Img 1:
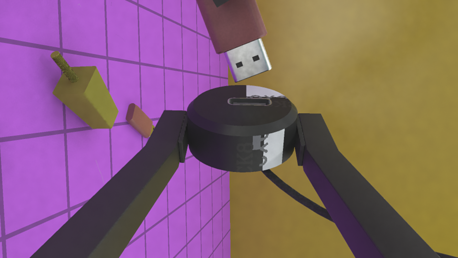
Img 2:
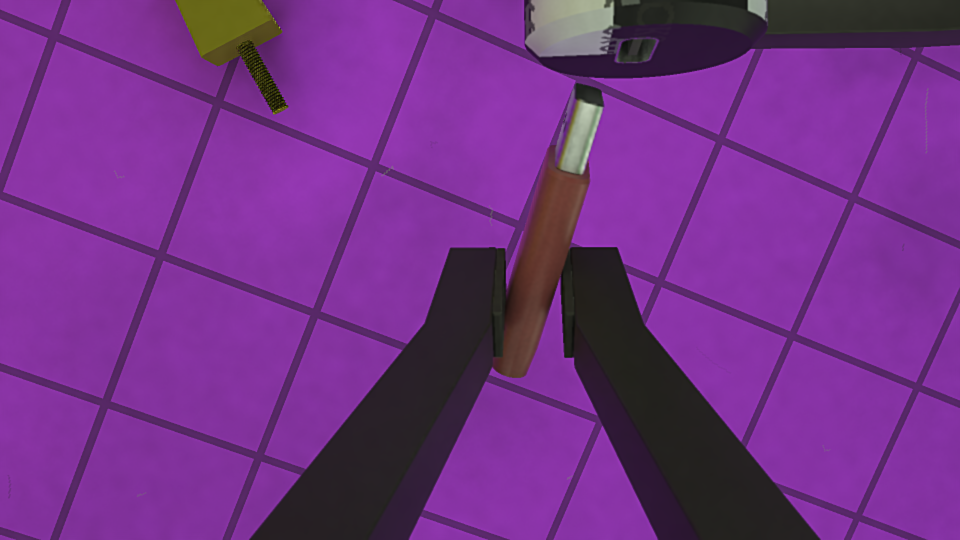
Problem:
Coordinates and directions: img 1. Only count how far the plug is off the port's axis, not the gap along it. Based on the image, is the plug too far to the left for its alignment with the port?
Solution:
No
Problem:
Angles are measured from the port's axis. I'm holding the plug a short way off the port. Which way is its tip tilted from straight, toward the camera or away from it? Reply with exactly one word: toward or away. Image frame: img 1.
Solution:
toward
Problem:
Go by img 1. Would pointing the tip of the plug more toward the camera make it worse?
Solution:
Yes
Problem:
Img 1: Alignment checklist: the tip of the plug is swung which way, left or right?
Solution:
right
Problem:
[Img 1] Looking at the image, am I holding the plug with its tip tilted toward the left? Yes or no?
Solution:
No
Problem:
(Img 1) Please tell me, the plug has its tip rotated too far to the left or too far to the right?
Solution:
Too far to the right.
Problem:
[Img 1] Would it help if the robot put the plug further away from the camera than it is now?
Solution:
No
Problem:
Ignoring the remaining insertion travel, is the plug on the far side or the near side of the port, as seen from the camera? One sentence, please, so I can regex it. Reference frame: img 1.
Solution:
It is on the far side.
